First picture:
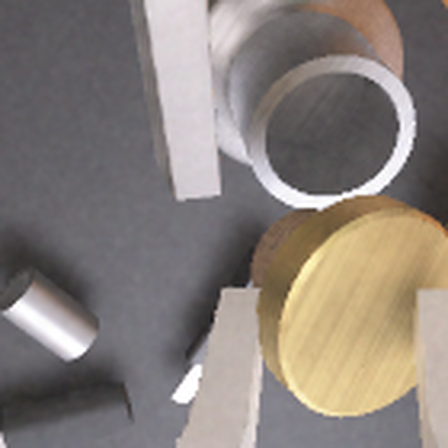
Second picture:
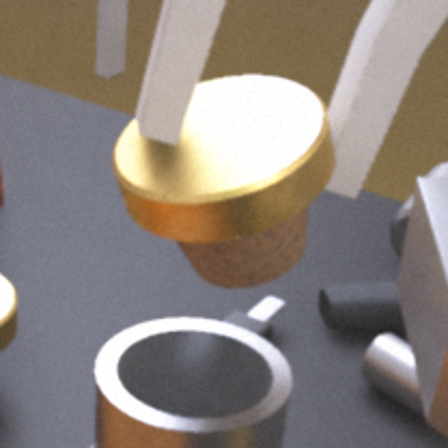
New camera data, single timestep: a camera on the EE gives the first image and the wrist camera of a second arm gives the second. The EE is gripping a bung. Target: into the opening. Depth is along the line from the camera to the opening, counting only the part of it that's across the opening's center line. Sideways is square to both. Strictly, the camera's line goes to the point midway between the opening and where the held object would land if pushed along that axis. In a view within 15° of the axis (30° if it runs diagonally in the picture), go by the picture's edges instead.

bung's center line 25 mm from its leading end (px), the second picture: [220, 140]
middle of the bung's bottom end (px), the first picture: [301, 261]
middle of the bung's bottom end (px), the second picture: [248, 249]
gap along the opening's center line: 15.0 mm
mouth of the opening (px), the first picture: [333, 136]
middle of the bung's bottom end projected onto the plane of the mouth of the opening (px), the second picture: [241, 317]
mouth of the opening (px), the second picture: [194, 371]
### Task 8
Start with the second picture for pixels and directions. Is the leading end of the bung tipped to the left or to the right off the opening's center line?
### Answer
right
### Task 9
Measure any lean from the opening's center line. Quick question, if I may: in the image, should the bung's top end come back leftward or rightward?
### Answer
It should come back 17° rightward.
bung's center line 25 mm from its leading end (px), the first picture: [373, 312]
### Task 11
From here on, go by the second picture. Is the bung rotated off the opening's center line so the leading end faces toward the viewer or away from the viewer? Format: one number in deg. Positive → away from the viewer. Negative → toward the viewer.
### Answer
12
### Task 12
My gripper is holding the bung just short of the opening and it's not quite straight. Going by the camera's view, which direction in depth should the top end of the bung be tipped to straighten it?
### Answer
Away from the camera
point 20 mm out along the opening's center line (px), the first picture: [360, 184]
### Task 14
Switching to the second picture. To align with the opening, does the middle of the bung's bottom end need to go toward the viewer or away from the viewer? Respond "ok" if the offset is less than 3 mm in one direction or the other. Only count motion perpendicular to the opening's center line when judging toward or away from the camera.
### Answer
toward
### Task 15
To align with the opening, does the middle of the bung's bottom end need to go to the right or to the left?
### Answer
left
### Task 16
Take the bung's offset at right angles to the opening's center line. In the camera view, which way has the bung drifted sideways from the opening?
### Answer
To the right
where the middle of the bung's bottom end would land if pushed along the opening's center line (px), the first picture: [285, 221]
